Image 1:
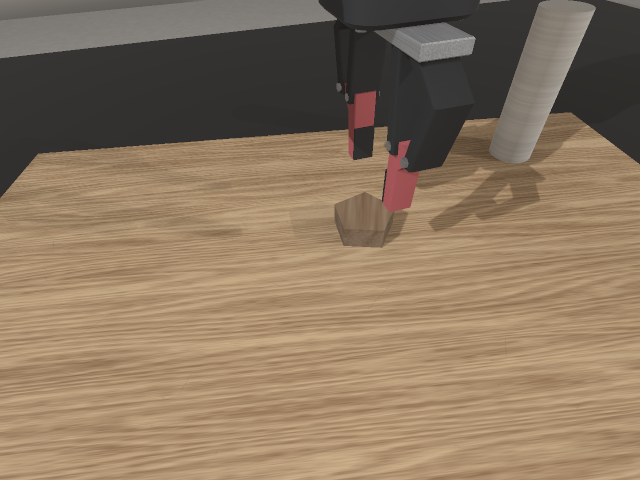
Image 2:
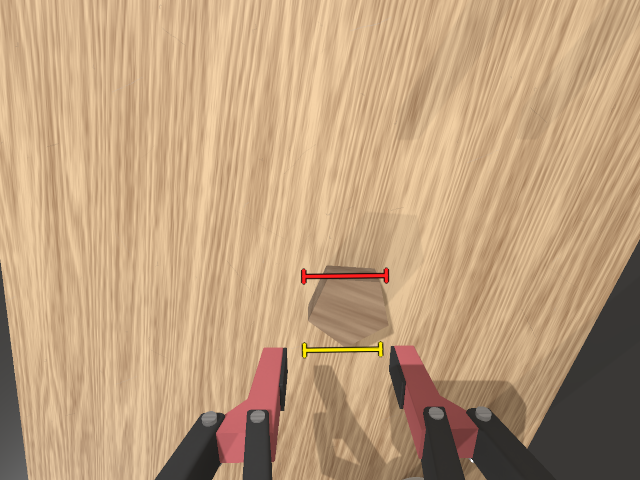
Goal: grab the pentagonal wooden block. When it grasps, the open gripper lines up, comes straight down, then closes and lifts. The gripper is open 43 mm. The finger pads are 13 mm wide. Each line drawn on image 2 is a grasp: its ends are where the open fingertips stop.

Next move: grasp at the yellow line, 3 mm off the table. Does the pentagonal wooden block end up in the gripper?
No
